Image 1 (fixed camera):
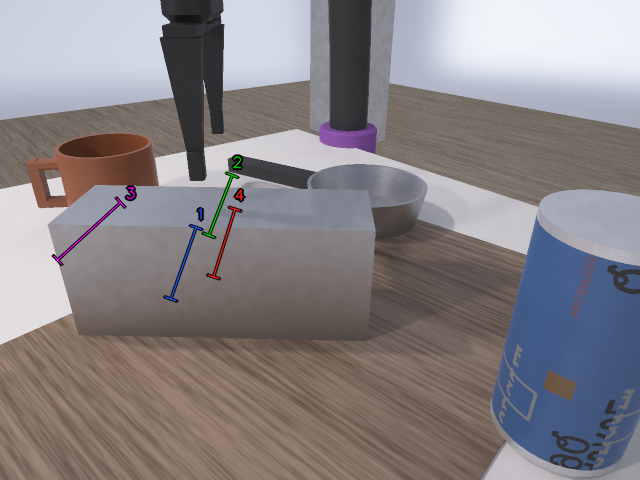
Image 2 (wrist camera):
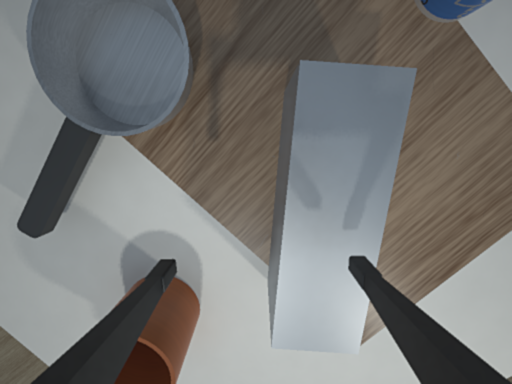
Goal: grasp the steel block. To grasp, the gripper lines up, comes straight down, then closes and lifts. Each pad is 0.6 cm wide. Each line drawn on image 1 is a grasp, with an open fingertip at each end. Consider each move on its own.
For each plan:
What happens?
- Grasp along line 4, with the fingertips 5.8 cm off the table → It slips out of the fingers as they lift.
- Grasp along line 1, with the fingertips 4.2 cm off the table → It slips out of the fingers as they lift.
